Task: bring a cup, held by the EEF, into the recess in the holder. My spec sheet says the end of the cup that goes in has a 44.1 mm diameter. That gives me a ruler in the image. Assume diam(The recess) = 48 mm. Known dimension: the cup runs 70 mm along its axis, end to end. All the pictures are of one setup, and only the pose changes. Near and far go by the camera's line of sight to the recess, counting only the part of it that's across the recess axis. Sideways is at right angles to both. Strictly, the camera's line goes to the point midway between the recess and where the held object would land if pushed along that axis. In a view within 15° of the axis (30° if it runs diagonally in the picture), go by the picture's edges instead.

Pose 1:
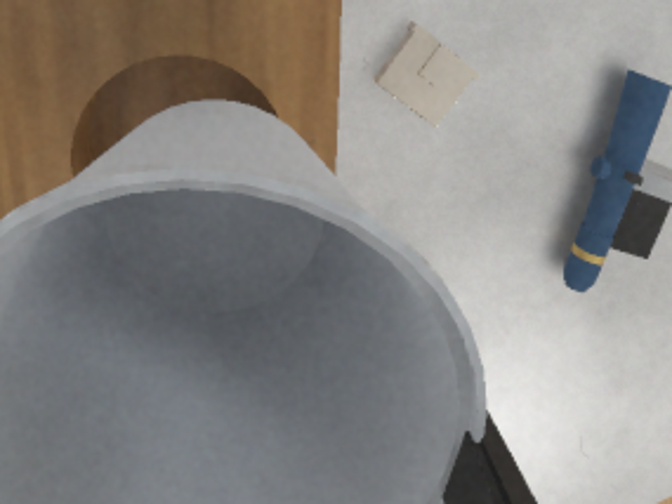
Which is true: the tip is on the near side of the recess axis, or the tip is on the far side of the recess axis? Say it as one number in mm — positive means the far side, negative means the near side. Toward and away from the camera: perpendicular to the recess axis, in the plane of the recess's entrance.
+2.7
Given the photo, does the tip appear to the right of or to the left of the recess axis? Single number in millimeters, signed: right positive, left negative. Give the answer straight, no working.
+7.5
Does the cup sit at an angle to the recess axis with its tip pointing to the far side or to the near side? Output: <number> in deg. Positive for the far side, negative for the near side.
0
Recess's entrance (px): [178, 163]

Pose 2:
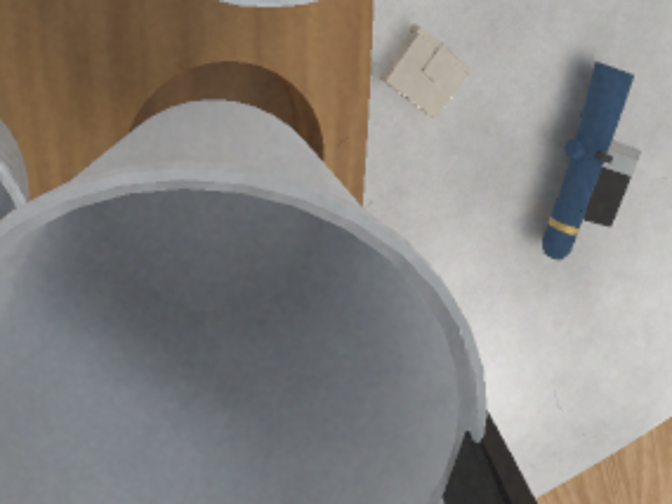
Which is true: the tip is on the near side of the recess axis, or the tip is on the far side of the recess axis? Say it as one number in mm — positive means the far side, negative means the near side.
-3.8
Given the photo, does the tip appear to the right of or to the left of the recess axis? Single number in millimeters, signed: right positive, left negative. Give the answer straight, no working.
-7.1
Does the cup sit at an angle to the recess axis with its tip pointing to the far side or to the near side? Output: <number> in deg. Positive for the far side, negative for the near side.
+6
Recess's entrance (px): [226, 162]

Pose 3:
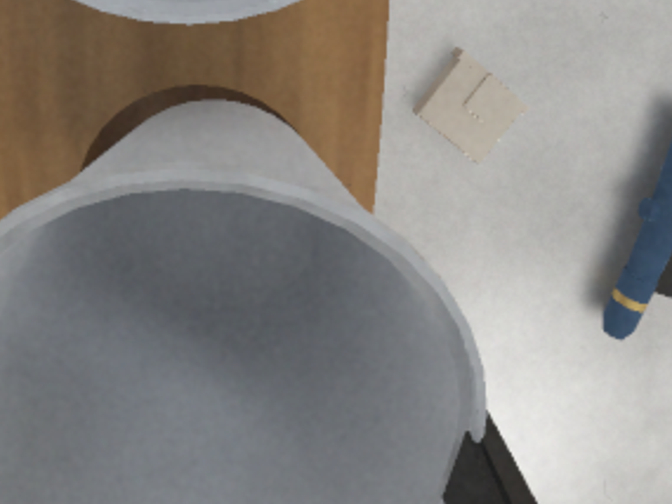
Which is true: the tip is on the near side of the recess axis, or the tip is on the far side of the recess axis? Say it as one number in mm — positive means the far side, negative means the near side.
+0.1
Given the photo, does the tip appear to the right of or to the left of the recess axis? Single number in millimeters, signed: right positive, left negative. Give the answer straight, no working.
+3.1
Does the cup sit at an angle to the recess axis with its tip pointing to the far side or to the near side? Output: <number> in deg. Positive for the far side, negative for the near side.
+1
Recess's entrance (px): [198, 205]

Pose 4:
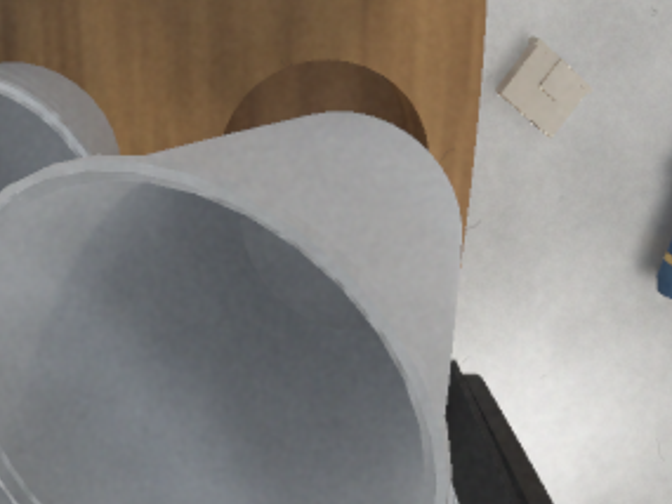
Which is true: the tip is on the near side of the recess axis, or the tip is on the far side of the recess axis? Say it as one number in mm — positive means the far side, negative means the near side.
+2.8
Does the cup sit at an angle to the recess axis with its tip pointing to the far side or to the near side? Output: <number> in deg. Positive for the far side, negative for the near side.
+11
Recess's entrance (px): [325, 165]

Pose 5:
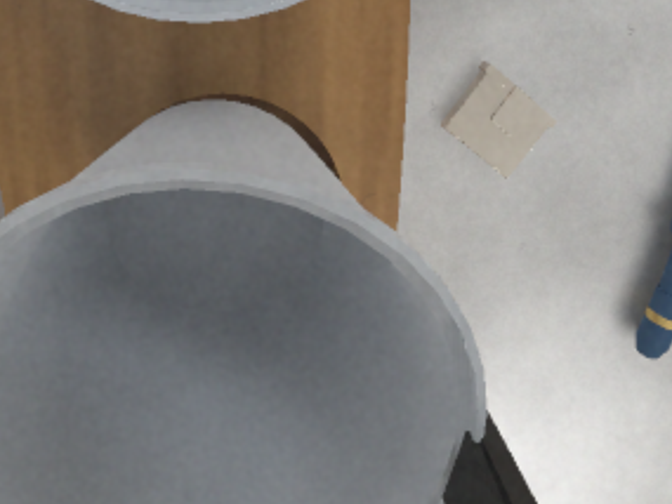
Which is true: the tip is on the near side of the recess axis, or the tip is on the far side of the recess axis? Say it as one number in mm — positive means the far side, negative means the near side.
-1.5
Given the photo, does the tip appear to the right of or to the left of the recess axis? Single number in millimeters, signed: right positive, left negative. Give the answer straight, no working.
-1.9
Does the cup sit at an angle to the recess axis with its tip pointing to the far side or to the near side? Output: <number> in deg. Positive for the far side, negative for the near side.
-1
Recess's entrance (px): [224, 212]
